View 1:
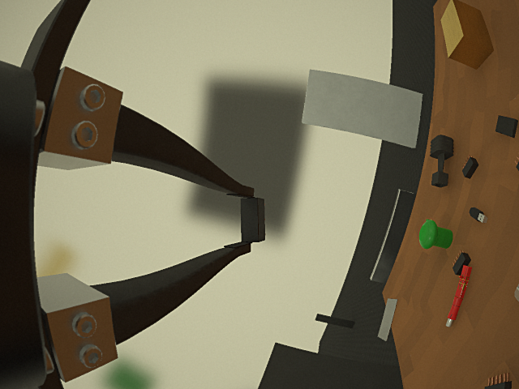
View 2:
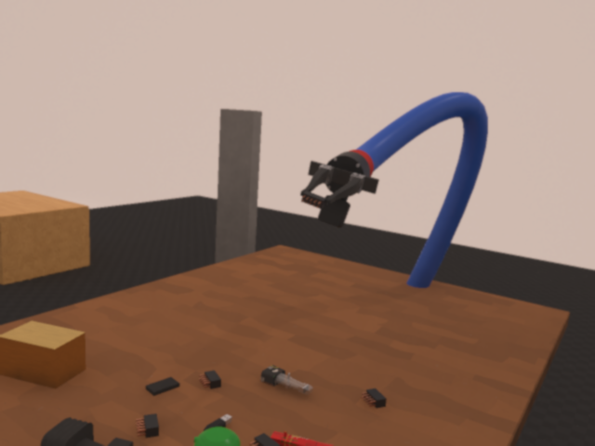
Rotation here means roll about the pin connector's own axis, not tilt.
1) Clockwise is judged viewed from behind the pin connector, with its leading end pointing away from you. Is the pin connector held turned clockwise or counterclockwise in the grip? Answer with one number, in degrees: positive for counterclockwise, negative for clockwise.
+5

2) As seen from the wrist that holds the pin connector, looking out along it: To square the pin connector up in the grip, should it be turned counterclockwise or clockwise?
Clockwise
